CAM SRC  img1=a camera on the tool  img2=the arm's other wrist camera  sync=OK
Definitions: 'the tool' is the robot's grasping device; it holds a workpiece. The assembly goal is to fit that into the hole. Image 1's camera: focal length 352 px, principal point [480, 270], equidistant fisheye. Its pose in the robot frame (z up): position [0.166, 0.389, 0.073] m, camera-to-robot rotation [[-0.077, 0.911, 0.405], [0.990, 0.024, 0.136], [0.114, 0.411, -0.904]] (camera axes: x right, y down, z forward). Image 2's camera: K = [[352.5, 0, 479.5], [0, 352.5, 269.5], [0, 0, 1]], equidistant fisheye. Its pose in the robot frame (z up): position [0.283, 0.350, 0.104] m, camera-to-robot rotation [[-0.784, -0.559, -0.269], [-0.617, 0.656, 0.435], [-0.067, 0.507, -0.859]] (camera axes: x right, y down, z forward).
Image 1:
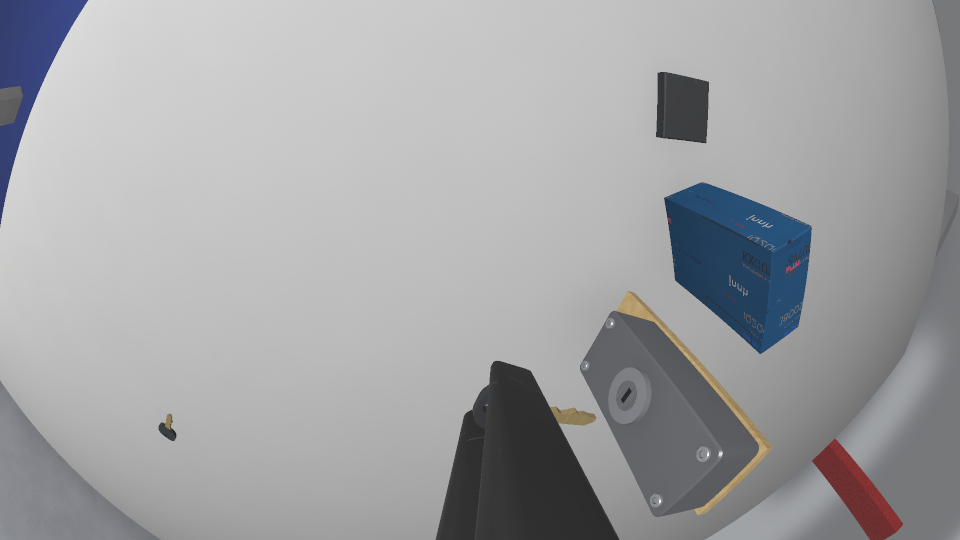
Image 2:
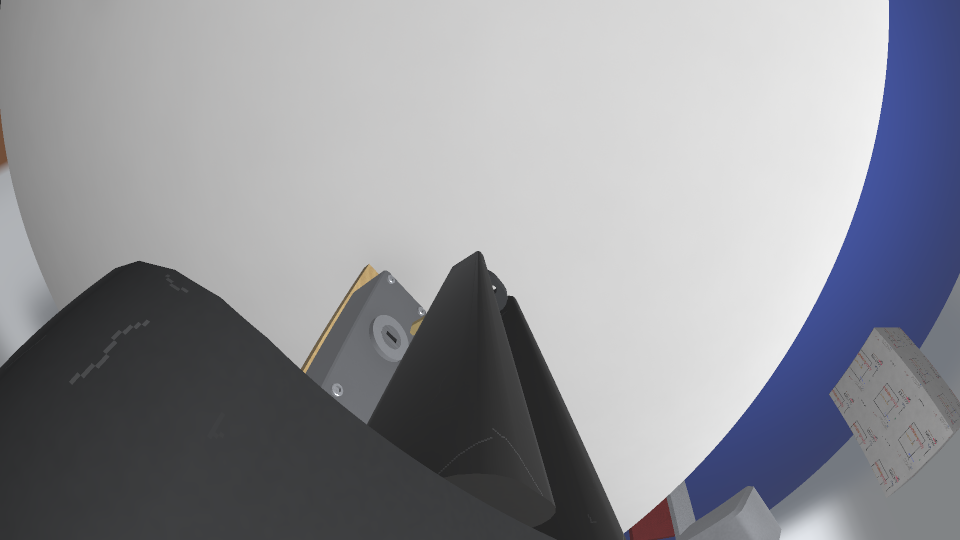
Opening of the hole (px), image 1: [626, 395]
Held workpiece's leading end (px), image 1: [594, 417]
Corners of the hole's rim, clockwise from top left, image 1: [629, 387], [631, 391], [623, 403], [620, 399]
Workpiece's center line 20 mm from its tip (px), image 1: [544, 412]
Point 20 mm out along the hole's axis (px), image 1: [585, 390]
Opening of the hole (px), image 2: [391, 337]
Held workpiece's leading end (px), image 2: [411, 332]
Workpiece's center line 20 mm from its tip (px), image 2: [449, 311]
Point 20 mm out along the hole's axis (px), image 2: [423, 319]
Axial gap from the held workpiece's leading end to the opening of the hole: 19.3 mm
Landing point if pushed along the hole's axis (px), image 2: [380, 349]
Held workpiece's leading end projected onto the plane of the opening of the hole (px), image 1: [634, 420]
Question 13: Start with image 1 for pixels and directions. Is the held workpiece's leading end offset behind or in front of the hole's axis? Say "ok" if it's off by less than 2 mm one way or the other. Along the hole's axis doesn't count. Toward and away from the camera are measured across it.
In front
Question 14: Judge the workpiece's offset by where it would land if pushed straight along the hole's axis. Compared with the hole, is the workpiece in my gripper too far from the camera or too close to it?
It's too close to the camera.
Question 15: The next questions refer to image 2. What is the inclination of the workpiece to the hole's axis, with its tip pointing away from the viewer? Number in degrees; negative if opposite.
0
